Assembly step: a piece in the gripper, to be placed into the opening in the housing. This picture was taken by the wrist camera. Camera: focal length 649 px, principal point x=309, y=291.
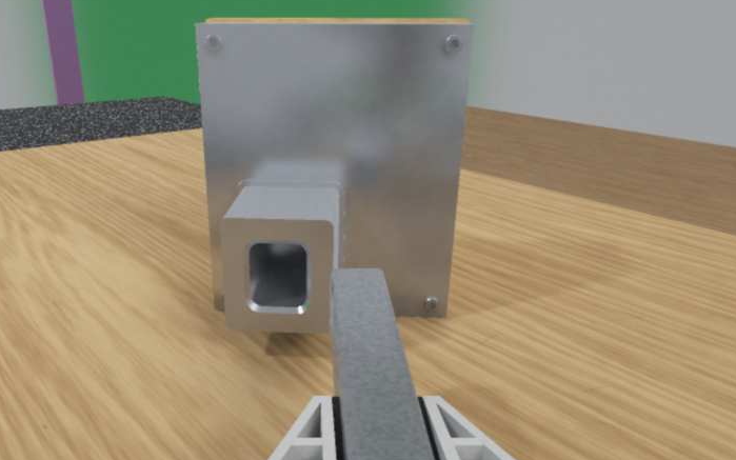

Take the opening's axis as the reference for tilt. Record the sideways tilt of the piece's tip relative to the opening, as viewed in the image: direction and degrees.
Left, 5°
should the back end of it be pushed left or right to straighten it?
left
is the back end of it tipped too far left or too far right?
right
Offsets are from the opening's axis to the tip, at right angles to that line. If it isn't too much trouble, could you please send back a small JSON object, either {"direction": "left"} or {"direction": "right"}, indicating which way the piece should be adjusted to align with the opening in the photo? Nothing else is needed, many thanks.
{"direction": "left"}
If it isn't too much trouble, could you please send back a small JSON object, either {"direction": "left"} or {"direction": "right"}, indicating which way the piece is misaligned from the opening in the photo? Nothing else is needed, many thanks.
{"direction": "right"}
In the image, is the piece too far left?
No
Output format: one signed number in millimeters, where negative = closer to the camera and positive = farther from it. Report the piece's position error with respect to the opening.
-11.1
